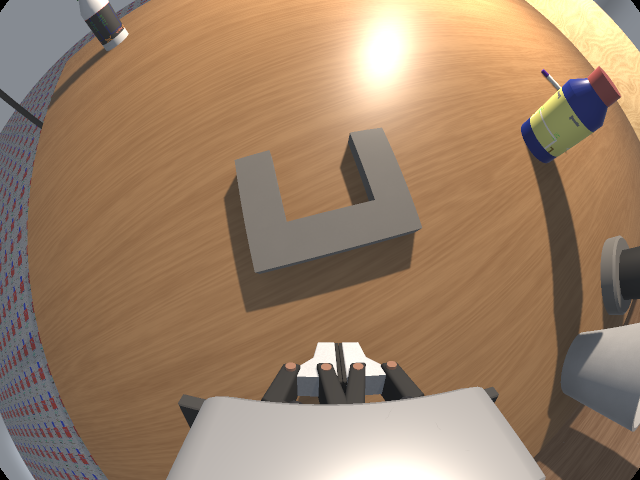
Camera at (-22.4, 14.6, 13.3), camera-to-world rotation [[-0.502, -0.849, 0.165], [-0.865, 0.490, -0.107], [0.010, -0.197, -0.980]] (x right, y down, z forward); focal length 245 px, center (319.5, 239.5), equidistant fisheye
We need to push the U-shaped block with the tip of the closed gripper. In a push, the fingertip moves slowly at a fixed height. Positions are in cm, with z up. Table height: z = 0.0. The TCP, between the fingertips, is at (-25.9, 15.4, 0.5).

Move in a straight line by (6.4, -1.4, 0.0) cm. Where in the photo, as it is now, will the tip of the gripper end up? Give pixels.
(300, 235)

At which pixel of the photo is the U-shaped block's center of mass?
(328, 203)

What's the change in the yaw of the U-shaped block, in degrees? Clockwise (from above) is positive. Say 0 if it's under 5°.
17
